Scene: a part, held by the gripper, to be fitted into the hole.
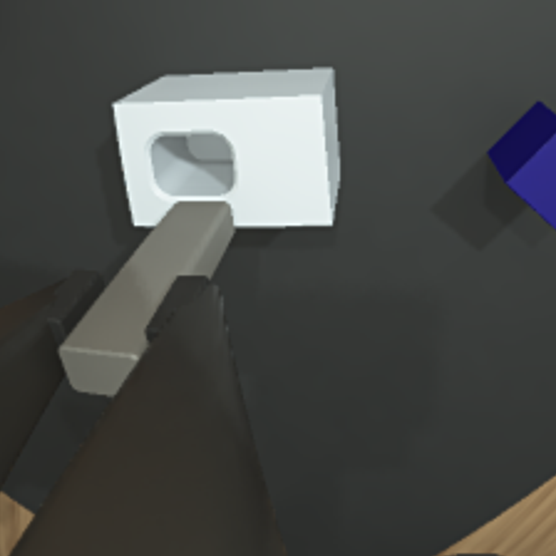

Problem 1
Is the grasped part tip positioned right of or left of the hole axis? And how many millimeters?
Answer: right, 4.1 mm

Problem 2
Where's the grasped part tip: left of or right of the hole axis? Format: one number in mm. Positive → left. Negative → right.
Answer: -4.1

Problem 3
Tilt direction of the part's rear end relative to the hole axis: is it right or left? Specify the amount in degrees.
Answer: 0°

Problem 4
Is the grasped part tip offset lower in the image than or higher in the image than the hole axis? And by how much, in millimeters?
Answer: lower, 12.1 mm

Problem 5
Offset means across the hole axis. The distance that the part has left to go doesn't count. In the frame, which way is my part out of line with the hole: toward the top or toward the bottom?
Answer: bottom

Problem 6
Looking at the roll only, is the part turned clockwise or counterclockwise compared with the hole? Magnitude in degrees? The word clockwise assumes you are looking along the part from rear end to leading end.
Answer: 0°

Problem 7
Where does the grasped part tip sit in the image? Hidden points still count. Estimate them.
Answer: (204, 218)

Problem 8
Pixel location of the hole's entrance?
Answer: (190, 167)

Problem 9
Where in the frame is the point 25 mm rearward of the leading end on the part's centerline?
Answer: (174, 263)

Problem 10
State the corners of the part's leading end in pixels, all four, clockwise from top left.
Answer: (175, 202), (229, 202), (234, 233), (180, 233)

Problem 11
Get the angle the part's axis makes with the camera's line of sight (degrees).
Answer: 30°

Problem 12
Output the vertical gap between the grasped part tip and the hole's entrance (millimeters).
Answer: 5.1 mm

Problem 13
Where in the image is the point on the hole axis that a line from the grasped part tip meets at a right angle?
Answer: (184, 174)

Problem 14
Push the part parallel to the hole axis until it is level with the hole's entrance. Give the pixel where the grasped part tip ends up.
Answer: (209, 210)
